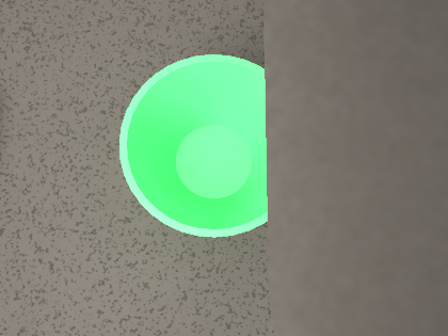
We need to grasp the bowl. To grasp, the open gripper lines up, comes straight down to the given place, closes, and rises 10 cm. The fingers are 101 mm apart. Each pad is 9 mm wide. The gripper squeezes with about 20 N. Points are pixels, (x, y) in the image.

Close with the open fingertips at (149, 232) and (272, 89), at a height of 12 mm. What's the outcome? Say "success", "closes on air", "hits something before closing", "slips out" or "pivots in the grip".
success
